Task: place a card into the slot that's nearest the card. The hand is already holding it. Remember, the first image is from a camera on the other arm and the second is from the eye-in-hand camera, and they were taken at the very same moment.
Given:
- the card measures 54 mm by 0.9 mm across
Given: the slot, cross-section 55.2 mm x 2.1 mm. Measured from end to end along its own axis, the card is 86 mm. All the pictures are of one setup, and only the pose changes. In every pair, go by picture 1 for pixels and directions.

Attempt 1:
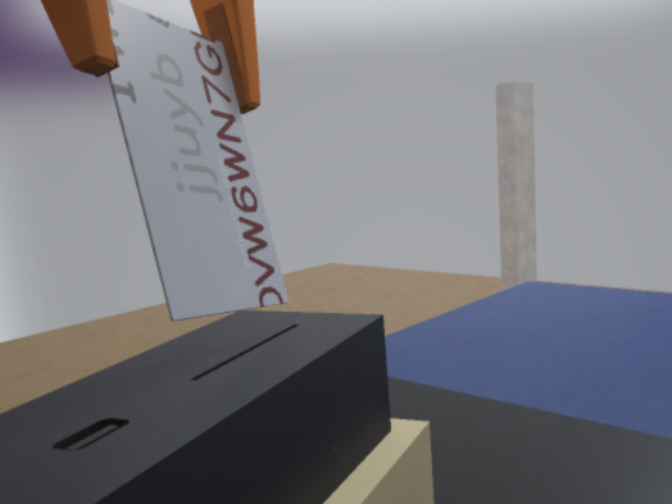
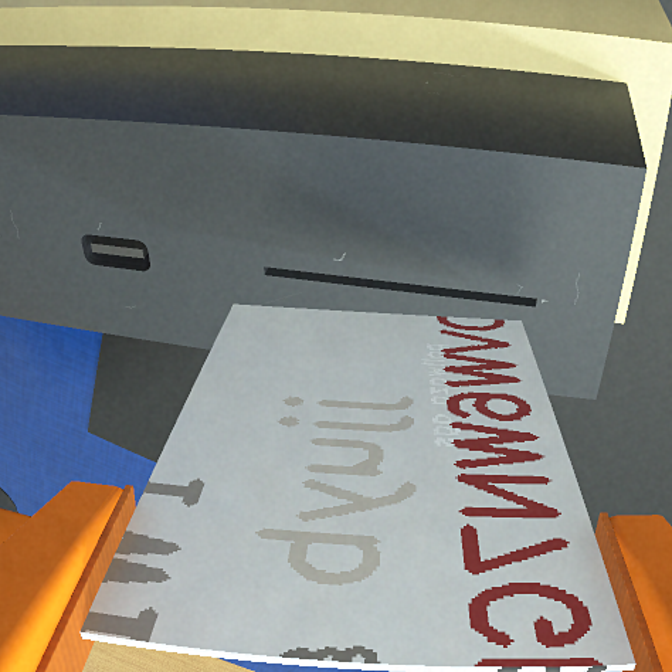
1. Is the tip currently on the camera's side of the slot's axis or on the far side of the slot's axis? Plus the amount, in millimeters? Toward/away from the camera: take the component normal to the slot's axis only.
camera's side, 0.6 mm
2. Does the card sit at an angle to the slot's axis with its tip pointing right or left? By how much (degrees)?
right, 7.6°
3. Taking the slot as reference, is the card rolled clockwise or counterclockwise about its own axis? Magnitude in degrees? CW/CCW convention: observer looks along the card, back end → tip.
clockwise, 0.9°
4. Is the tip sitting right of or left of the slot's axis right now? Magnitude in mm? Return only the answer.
left, 2.5 mm
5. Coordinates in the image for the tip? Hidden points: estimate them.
[237, 311]
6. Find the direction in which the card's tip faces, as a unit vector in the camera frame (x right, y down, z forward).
[0.25, 0.97, -0.01]
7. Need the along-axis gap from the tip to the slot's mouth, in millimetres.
11.8 mm

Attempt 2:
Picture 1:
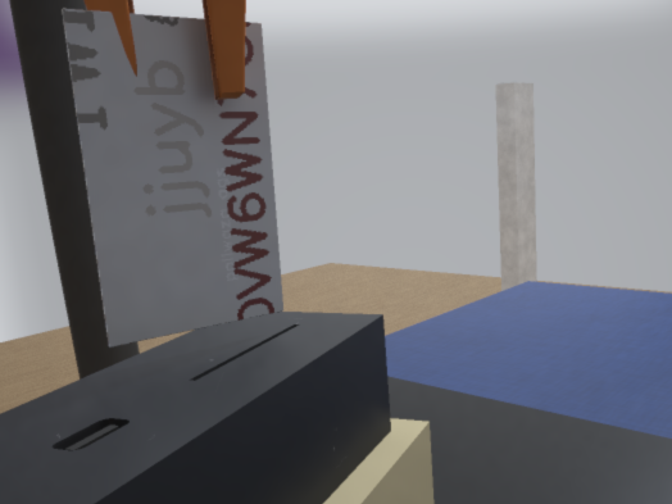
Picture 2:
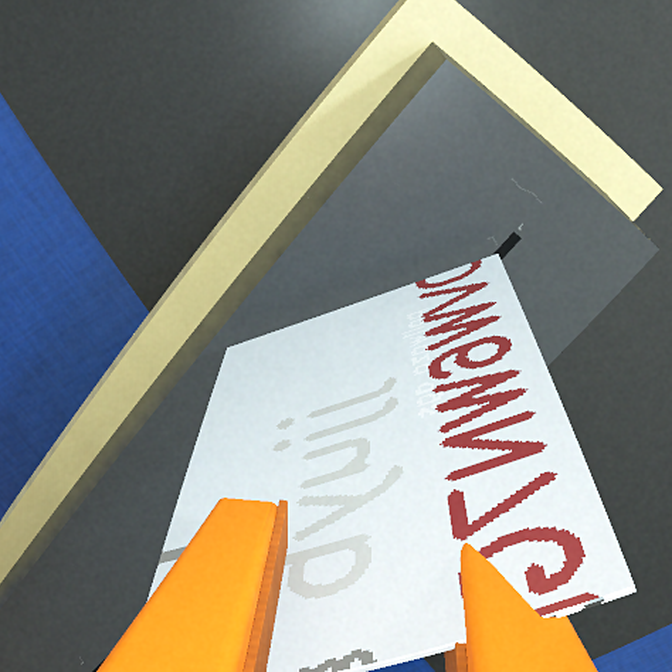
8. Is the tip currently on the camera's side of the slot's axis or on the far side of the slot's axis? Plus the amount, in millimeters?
far side, 8.9 mm
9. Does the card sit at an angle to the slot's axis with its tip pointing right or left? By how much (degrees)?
left, 1.2°
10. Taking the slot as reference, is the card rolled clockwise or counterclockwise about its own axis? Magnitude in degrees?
clockwise, 29.9°
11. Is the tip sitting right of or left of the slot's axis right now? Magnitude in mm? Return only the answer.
left, 12.6 mm
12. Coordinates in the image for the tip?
[203, 327]
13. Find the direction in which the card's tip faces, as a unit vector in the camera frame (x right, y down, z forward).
[0.03, 0.97, 0.24]
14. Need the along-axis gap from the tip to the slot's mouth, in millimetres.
5.9 mm

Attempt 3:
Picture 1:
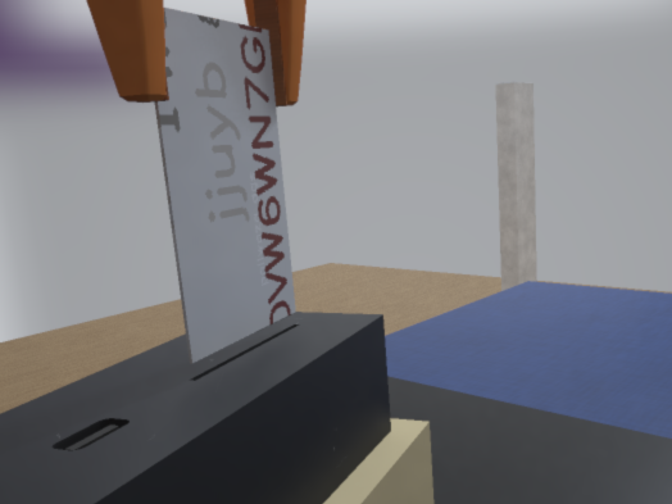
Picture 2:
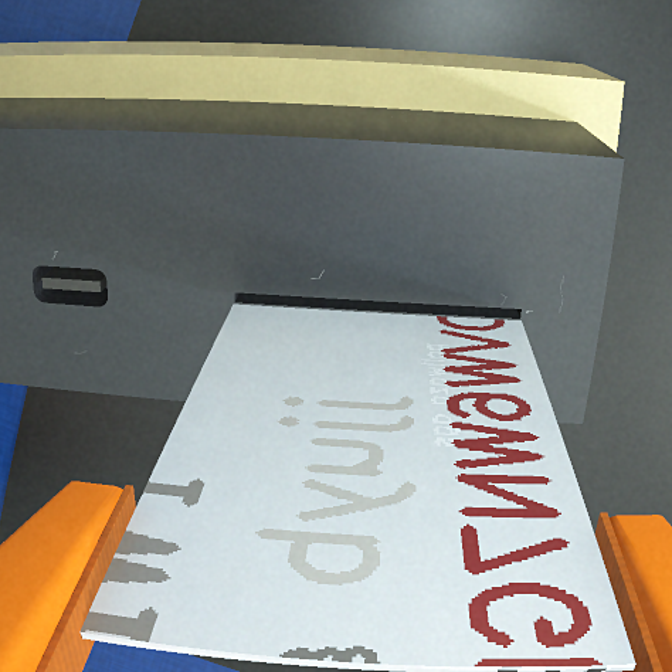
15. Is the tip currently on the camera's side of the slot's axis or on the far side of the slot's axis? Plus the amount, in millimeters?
0.0 mm
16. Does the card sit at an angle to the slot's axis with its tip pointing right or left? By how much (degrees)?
0.0°
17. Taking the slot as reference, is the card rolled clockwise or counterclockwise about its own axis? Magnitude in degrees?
0.0°
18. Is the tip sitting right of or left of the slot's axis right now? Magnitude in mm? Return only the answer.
0.0 mm
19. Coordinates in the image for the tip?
[249, 335]
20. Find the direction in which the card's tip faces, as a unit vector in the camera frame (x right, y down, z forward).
[0.06, 0.97, 0.23]
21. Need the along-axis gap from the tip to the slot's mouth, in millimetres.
4.2 mm
